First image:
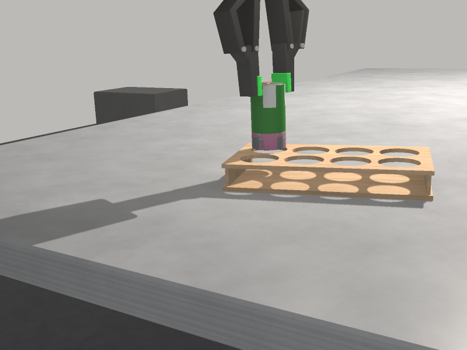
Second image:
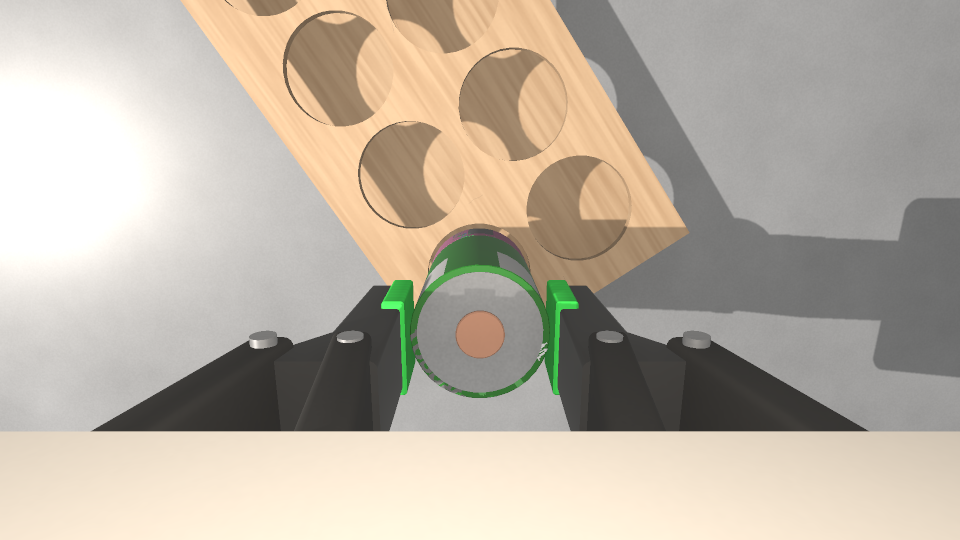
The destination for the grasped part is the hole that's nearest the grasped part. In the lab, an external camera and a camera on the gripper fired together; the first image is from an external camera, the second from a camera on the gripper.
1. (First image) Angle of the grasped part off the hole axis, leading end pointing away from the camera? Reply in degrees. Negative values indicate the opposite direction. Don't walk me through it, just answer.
0
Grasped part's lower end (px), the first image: (269, 147)
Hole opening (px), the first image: (269, 149)
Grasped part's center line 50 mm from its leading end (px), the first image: (267, 95)
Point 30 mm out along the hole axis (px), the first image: (268, 118)
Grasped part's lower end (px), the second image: (479, 276)
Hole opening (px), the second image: (479, 274)
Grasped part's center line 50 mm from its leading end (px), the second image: (479, 319)
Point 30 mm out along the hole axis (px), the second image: (479, 296)
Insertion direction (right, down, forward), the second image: [0.00, -0.21, 0.98]
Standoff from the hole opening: 2.1 mm
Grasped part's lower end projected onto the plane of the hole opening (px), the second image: (479, 274)
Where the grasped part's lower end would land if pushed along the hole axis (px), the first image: (269, 149)
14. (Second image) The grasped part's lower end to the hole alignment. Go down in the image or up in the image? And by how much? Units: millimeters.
Up, 0.1 mm
